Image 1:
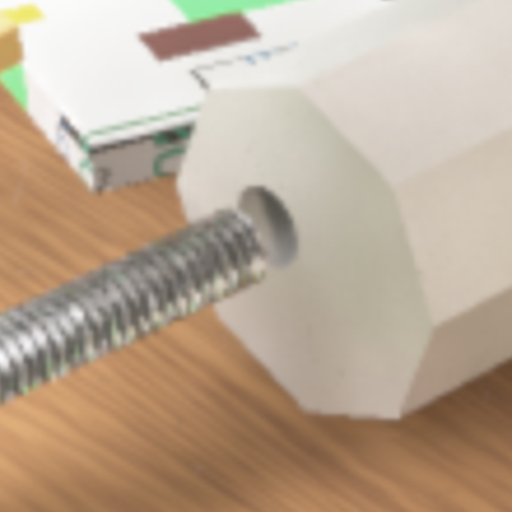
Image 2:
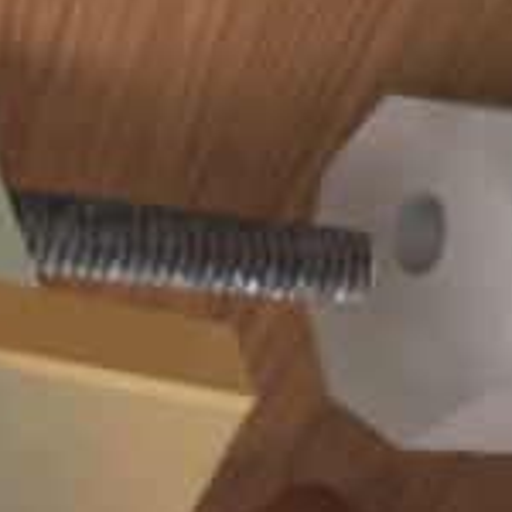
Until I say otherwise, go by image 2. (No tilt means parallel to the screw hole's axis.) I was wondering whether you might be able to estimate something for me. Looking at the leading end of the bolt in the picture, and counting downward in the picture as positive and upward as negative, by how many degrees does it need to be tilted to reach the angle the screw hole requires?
-3°

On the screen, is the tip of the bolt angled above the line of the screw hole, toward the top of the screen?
No

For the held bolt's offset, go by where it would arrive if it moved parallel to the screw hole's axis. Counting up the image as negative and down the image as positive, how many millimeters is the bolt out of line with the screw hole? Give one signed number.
+6.2 mm

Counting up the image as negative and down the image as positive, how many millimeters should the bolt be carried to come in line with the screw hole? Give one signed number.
-6.2 mm
